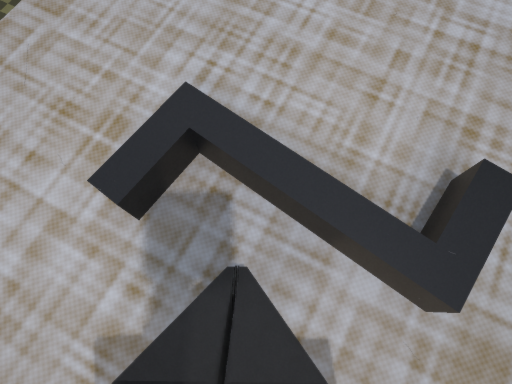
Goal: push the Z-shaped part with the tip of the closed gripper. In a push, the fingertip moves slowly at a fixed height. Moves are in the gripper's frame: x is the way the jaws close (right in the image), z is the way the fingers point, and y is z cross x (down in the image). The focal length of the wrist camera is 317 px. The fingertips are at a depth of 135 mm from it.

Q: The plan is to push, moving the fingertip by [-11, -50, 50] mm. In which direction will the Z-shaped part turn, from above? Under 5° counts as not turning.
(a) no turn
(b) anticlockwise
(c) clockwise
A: c
